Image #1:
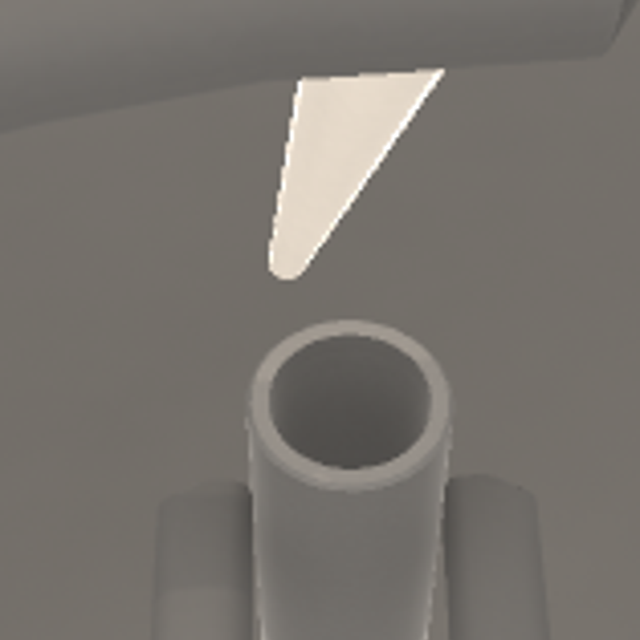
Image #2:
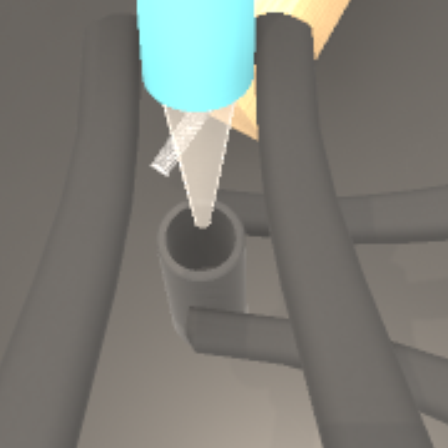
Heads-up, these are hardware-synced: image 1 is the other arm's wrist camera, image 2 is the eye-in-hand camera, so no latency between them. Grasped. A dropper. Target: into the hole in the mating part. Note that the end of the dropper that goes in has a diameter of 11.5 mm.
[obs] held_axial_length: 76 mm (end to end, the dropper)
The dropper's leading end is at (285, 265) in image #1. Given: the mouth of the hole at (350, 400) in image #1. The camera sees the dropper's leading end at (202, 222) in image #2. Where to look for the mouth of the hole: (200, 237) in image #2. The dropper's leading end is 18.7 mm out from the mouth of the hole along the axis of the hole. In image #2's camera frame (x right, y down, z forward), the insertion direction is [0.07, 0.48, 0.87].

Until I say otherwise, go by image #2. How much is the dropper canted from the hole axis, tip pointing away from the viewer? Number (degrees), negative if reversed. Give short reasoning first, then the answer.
If it were straight, the dropper would be seen about 23° from end-on
It's seen about 38° from end-on
Its rear end leans 38 - 23 = 15° away from the viewer, so its tip points toward the viewer
Answer: -15
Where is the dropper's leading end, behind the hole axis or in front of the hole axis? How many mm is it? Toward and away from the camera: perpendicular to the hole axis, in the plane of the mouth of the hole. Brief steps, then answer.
Image #2: tip at (202, 222), hole at (200, 237)
Image #1: tip at (285, 265), hole at (350, 400)
Let g be the gap along the axis, d the offset away from image #2's camera, and s the offset to the right in image #2
s ≈ 0.6 mm
In image #2 it looks 2.3 mm out along the axis: 0.37 g + 0.93 d = 2.3
In image #1 it looks 8.8 mm out along the axis: 0.57 g + 0.26 d - 0.78 s = 8.8
Solving: g = 18.5 mm, d = -4.9 mm
Answer: in front, 4.9 mm
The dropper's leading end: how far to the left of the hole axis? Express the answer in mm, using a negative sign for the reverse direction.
-0.6
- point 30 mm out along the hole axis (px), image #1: (357, 124)
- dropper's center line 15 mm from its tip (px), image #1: (350, 107)
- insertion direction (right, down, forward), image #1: [-0.03, 0.48, 0.88]
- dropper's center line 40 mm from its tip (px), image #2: (197, 34)
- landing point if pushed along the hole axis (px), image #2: (207, 264)
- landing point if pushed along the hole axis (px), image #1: (289, 422)
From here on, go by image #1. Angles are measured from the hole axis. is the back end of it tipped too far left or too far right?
right
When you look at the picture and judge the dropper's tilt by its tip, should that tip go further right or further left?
The tip should go further right.
